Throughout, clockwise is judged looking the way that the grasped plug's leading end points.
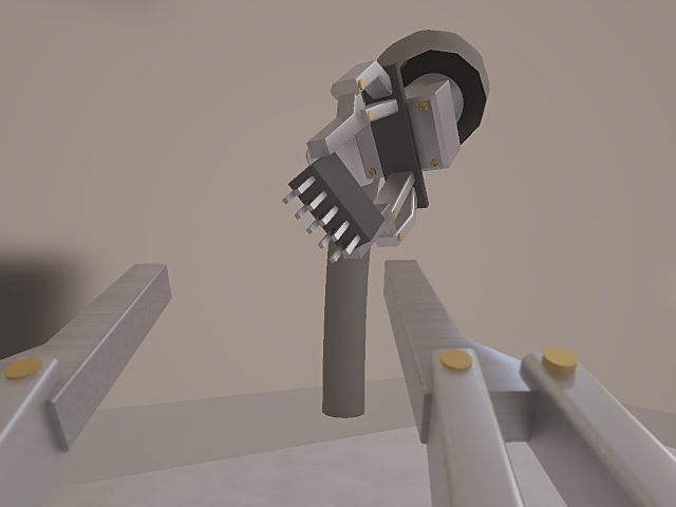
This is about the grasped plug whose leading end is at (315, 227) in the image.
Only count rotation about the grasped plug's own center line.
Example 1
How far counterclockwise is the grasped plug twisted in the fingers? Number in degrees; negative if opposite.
-22
